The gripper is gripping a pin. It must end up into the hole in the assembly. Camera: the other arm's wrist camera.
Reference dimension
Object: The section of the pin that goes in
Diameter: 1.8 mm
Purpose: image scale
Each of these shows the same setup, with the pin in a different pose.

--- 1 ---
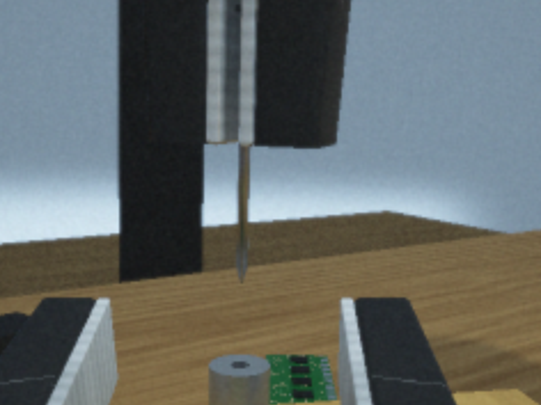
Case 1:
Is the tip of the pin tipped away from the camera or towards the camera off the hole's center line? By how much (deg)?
0°
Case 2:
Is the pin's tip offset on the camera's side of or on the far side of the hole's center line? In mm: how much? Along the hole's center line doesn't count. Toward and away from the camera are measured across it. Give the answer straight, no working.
0.0 mm
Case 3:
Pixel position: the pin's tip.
(241, 283)
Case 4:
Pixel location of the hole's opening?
(239, 364)
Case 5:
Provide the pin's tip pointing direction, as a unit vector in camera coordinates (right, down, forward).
[-0.03, 0.99, 0.14]

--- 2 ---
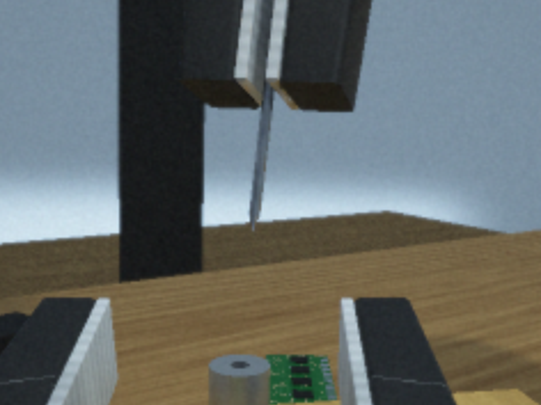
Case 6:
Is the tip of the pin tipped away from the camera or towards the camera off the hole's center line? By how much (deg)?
towards, 16°
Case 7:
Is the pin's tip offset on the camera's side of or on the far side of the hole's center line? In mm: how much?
far side, 0.5 mm
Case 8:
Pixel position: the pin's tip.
(252, 231)
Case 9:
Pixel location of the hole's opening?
(239, 364)
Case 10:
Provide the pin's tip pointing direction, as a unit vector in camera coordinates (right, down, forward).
[-0.11, 0.99, -0.13]

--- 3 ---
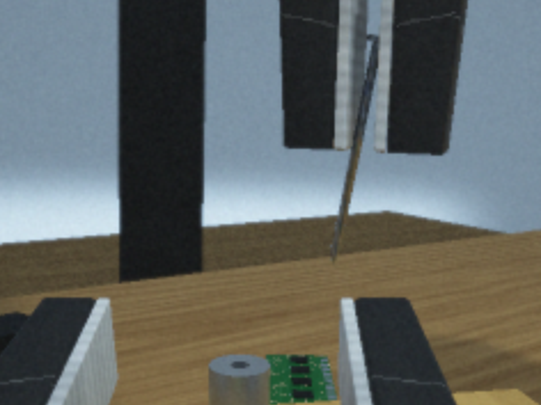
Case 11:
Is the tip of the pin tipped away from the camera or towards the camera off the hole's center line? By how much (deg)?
away, 3°
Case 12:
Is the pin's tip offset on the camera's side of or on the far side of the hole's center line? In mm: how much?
far side, 22.1 mm
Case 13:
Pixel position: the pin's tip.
(332, 264)
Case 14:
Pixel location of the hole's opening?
(239, 364)
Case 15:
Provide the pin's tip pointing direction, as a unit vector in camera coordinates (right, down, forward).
[-0.18, 0.97, 0.19]

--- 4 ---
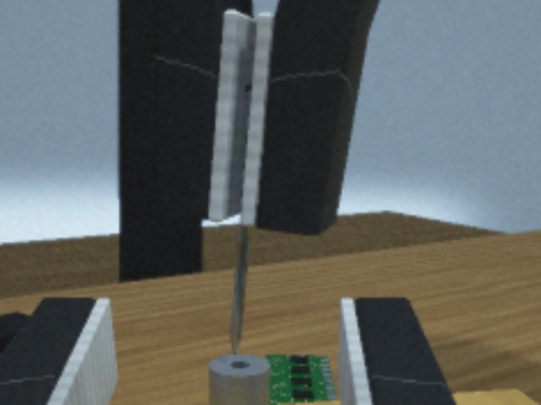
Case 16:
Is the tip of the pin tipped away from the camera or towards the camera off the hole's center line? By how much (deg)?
away, 1°
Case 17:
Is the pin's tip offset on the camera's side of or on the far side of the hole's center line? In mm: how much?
camera's side, 0.4 mm
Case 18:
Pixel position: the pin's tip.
(234, 354)
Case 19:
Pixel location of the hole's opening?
(239, 364)
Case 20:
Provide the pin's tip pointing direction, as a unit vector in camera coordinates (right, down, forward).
[-0.09, 0.98, 0.15]

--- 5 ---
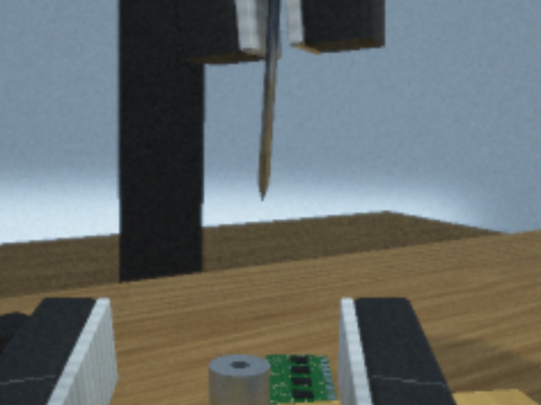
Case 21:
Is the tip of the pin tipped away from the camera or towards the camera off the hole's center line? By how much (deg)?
away, 1°
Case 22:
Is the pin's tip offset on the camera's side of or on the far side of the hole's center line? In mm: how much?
camera's side, 0.8 mm
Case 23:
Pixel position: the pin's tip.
(262, 200)
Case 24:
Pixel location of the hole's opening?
(239, 364)
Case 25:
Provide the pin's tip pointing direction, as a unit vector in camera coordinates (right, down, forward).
[-0.07, 0.98, 0.17]

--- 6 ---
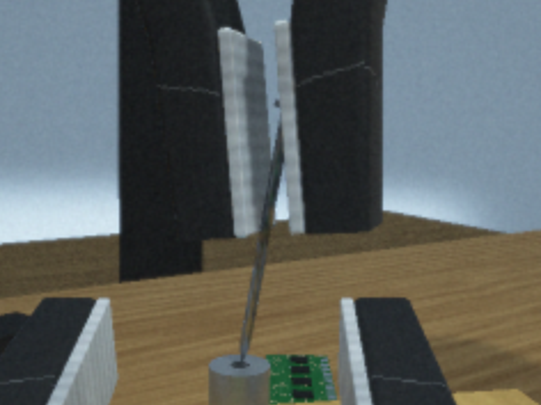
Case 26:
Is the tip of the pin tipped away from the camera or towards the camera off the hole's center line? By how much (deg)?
away, 6°
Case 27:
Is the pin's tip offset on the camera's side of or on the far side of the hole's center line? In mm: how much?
far side, 1.0 mm
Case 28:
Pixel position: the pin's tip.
(241, 361)
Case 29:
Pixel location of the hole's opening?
(239, 364)
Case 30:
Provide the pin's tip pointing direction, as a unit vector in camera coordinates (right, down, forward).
[-0.18, 0.95, 0.24]

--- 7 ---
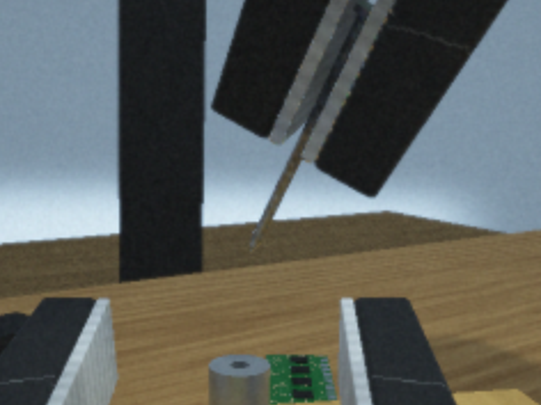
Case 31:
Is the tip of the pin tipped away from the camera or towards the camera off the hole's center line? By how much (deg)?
away, 25°
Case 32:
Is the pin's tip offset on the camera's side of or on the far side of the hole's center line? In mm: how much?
far side, 1.2 mm
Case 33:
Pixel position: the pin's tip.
(250, 252)
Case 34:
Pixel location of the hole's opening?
(239, 364)
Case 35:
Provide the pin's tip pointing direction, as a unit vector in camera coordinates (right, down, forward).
[-0.38, 0.78, 0.50]

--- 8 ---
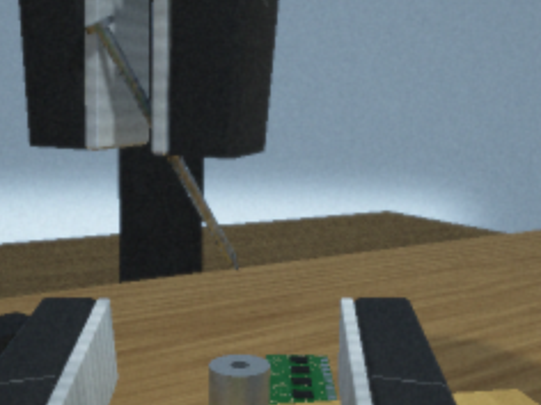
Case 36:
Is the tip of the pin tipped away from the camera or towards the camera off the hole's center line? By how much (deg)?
away, 18°
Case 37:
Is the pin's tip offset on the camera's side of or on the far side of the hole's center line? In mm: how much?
camera's side, 0.7 mm
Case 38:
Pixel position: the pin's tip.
(238, 271)
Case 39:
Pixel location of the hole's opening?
(239, 364)
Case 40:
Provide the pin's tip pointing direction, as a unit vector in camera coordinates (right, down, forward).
[0.41, 0.81, 0.42]
